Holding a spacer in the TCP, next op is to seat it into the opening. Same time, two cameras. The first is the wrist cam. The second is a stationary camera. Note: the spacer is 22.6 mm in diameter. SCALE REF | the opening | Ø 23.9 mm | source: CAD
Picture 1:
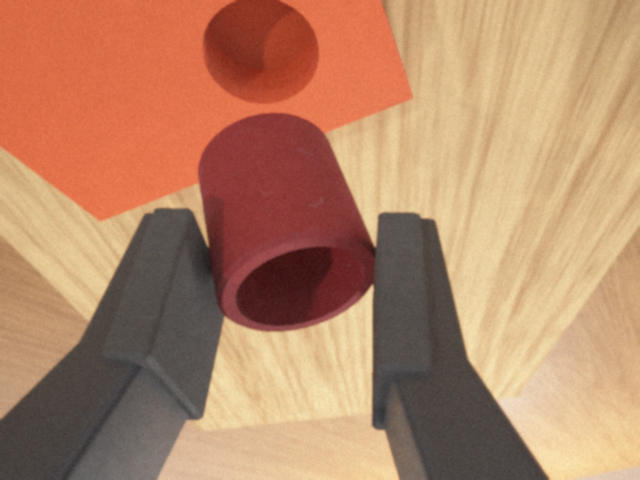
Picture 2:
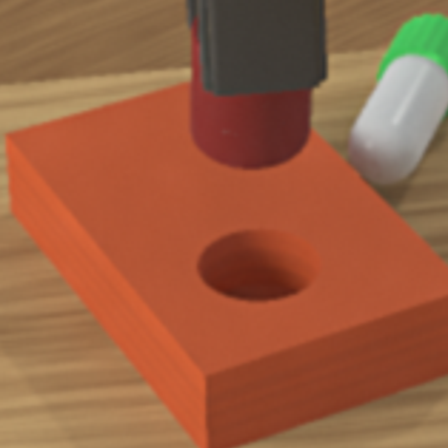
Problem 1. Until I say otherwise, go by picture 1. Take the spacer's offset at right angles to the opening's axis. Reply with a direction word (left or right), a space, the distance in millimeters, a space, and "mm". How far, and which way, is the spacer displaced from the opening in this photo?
right 1.0 mm
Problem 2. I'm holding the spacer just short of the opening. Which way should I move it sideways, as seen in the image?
Left.
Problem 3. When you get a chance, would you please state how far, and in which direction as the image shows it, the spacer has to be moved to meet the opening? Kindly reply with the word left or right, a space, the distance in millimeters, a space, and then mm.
left 1.0 mm
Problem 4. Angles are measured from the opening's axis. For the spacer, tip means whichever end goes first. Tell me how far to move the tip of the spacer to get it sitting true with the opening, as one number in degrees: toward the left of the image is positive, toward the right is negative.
-10.5°
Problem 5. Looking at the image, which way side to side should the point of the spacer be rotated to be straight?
Right
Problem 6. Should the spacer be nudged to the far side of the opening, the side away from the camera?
No
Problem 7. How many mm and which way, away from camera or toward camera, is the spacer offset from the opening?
1.2 mm away from the camera.
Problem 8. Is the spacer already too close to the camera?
No
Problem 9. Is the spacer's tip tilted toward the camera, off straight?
No.
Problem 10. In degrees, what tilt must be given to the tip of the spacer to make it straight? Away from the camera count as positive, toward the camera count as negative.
-2.8°
